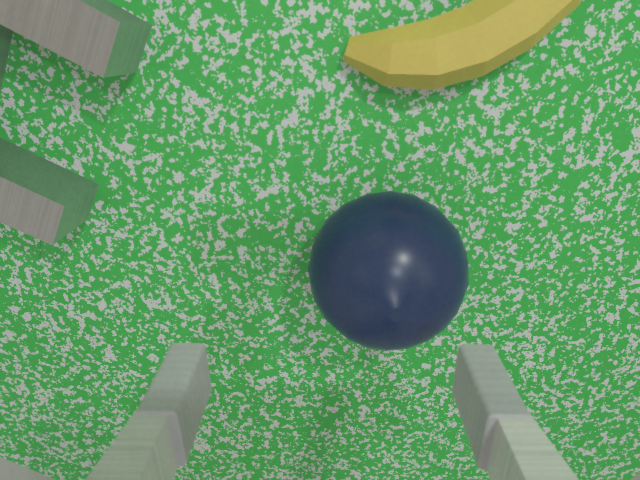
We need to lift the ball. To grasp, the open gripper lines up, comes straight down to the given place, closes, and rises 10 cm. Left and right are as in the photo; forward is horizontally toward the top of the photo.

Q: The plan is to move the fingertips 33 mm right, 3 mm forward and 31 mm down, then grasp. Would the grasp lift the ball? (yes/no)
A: no

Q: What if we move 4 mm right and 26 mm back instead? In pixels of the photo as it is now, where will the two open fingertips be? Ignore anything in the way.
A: (227, 425) and (455, 427)

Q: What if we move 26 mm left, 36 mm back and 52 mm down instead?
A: (189, 351) and (357, 352)

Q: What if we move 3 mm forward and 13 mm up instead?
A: (196, 389) and (467, 391)

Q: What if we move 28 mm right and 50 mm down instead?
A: (304, 288) and (490, 288)

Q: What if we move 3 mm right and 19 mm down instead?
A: (231, 330) and (449, 331)

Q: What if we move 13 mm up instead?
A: (197, 398) and (466, 401)

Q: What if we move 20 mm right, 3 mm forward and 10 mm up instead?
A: (267, 384) and (534, 387)
